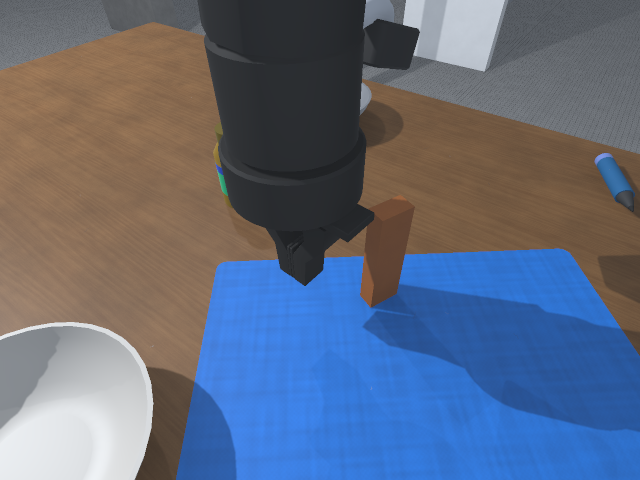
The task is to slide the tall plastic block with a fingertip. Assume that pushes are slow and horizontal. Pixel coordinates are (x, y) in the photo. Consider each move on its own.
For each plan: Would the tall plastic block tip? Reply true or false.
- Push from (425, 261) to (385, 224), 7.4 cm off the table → true
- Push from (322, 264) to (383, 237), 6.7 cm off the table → true
